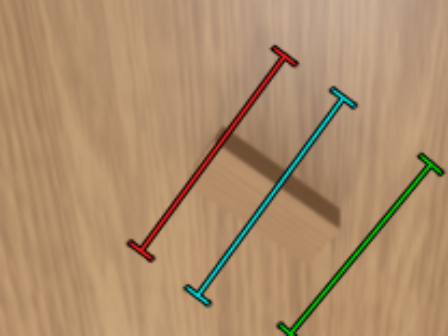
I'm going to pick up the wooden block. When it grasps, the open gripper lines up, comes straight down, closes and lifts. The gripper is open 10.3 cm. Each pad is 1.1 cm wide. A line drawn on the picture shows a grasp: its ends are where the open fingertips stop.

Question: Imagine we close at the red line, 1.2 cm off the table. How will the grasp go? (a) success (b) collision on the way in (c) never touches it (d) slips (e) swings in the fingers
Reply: a
